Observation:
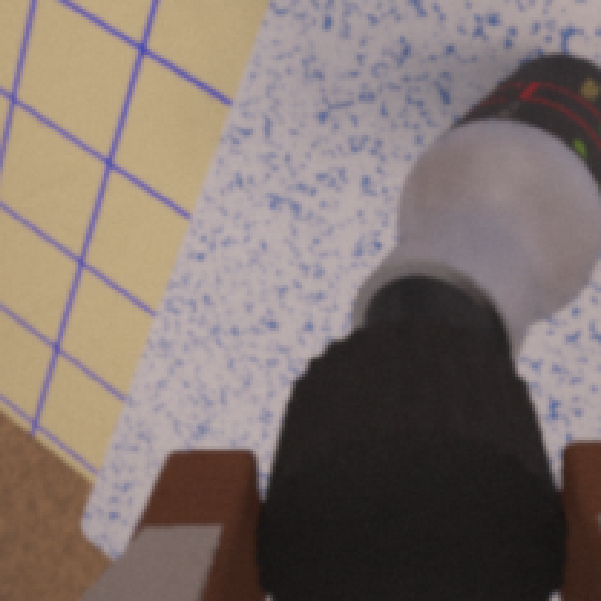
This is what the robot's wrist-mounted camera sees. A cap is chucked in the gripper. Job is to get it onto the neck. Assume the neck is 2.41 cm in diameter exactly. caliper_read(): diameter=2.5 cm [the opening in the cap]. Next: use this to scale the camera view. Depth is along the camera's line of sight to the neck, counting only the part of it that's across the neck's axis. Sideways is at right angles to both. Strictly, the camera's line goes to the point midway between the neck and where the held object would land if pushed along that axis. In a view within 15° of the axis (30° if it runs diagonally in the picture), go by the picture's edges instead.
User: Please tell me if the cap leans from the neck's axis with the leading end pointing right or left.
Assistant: left
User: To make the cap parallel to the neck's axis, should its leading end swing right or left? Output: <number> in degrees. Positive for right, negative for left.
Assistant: 20
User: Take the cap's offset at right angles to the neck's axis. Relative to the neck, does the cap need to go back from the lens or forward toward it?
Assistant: Forward toward the lens, 2 mm.
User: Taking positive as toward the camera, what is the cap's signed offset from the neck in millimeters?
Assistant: -2 mm
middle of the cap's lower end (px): [410, 427]
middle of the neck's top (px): [428, 341]
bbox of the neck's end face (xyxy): [352, 263, 511, 415]
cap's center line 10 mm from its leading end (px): [411, 496]
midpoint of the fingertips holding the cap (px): [411, 516]
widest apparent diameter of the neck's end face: 172 px
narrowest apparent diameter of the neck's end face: 137 px
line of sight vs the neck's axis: 38°
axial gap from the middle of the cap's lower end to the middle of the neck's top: 13 mm
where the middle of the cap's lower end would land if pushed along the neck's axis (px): [441, 366]
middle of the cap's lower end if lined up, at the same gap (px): [395, 398]
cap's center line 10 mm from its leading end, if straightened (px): [377, 489]
